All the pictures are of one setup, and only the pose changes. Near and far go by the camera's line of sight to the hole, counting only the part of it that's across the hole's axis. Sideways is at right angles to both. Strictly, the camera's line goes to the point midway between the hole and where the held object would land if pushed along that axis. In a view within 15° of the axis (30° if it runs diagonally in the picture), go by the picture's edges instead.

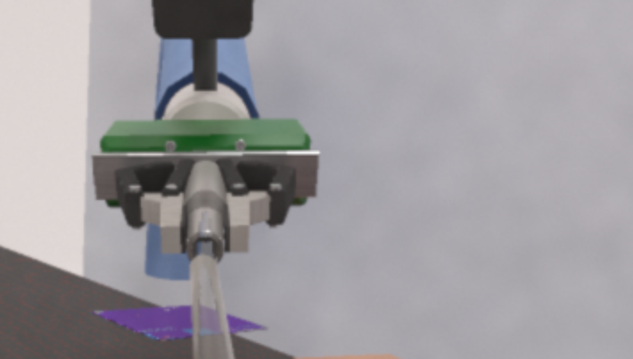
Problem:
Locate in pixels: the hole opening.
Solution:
(205, 249)

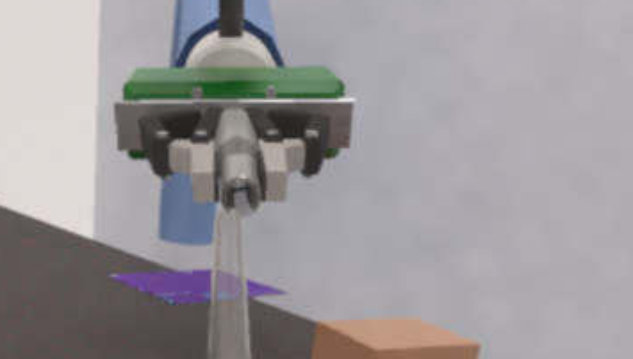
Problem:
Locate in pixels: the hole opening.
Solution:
(240, 197)

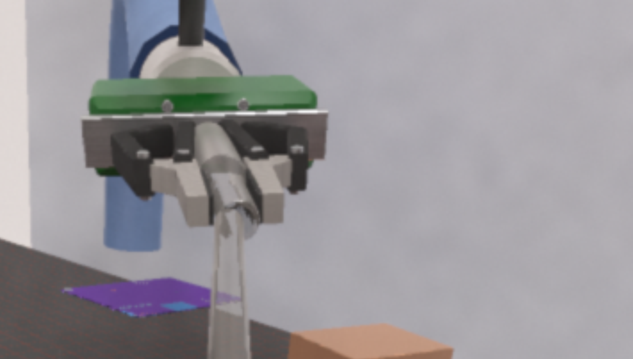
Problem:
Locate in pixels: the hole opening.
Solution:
(238, 221)
